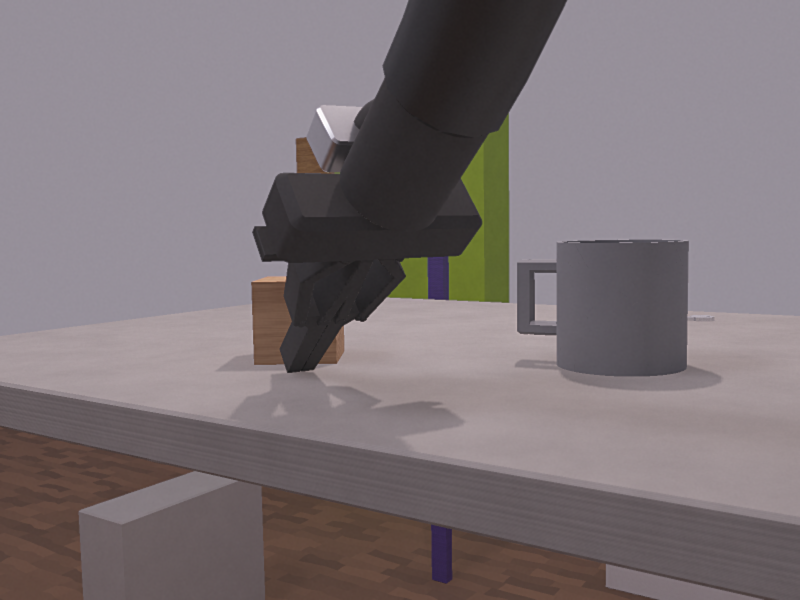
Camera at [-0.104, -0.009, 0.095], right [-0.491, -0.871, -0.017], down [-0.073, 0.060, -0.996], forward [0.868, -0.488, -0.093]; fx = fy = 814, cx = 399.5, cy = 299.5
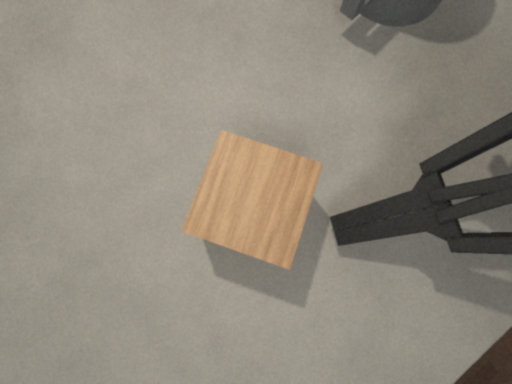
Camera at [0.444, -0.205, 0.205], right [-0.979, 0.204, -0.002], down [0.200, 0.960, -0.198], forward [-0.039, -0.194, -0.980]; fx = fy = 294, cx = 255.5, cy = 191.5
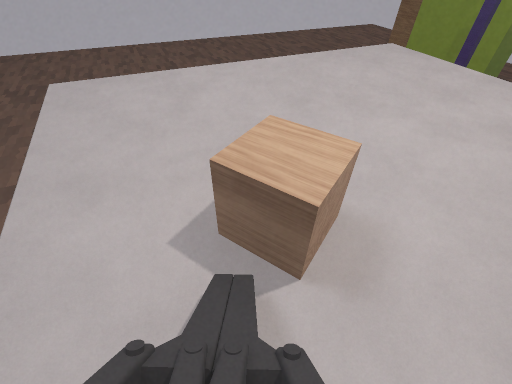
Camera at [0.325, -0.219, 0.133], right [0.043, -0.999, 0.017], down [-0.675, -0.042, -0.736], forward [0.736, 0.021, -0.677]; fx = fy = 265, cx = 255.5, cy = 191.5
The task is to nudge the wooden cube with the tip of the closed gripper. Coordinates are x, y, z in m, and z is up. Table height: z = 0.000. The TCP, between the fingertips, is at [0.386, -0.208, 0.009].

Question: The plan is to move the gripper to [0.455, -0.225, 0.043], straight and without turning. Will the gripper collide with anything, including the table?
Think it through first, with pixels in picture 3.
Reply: Path of the gripper's tip: [233, 293] to [273, 156]
Height above the table: 0.009 m to 0.043 m
After 0.024 m, a finger hits the wooden cube at [264, 229].
Answer: Yes.
